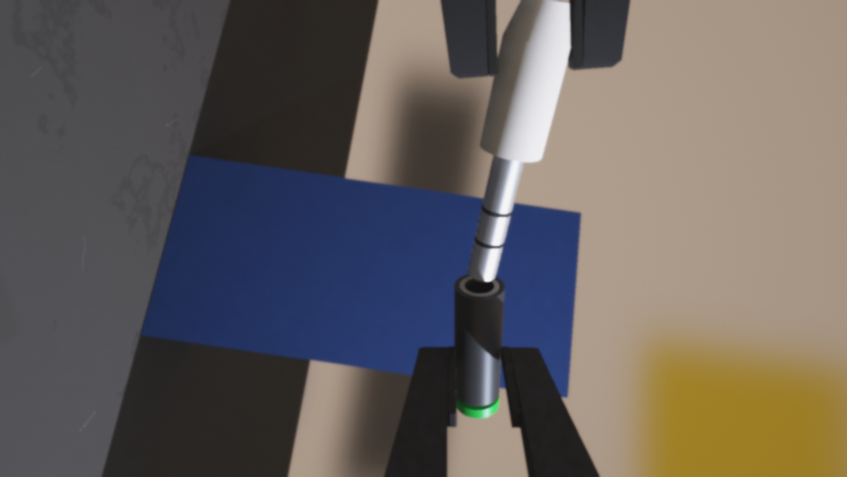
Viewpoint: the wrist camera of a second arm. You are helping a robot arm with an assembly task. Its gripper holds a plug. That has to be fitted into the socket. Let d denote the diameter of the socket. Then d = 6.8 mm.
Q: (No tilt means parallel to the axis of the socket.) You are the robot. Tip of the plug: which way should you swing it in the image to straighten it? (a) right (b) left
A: a
